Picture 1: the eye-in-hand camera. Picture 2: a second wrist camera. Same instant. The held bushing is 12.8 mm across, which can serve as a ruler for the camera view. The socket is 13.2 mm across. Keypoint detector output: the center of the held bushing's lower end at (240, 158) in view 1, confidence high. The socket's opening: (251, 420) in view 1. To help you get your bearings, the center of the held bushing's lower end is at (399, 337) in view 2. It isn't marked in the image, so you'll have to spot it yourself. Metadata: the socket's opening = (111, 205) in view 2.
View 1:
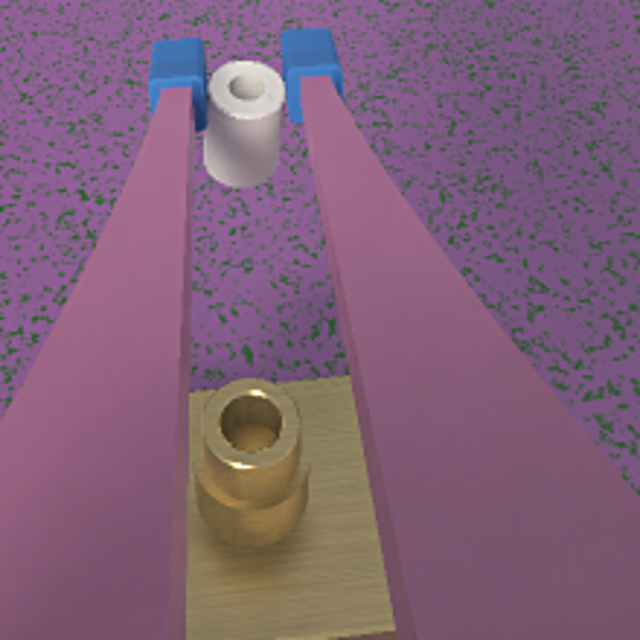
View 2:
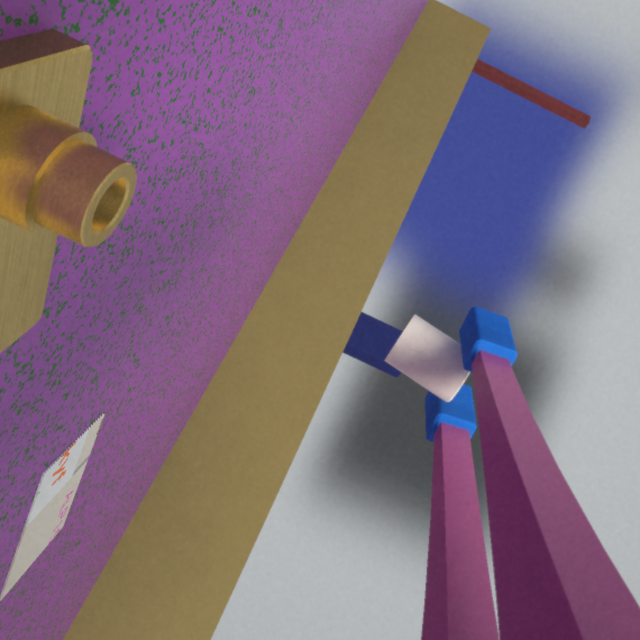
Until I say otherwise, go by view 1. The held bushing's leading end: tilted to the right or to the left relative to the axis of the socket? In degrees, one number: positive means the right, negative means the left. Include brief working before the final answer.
Leading end at (240, 158)
10 mm back along its center line: (244, 118)
If it were straight, that would be at (239, 111)
The difference has a component of 4.4 px to the right
At about 6.06 px/mm, that's 4.4 / 6.06 = 0.7 mm
Its rear end leans asin(0.7 / 10) = 4° that way, so its leading end points to the left
Final answer: -4

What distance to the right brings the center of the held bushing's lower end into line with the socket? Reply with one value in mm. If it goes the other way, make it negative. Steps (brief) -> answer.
Leading end at (240, 158), socket at (251, 420)
Gap along the axis ≈ 71.1 mm
Pushed straight in, it lands at (245, 420)
Its miss has a component of 5.3 px to the left
Scale that way ≈ 4.77 px/mm
Offset = 5.3 / 4.77 = 1.1 mm
Final answer: +1.1

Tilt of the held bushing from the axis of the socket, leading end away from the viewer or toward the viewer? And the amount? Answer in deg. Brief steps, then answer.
If it were straight, the held bushing would be seen about 50° from end-on
It's seen about 40° from end-on
Its rear end leans 50 - 40 = 10° toward the viewer, so its leading end points away from the viewer
Final answer: 10° away
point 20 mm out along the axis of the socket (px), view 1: (250, 356)
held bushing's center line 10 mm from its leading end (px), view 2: (436, 361)
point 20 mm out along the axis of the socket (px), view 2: (193, 244)
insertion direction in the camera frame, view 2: [-0.90, -0.43, -0.07]
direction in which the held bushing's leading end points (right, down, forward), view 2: [-0.84, -0.55, 0.06]
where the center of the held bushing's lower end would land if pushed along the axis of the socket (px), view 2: (112, 201)
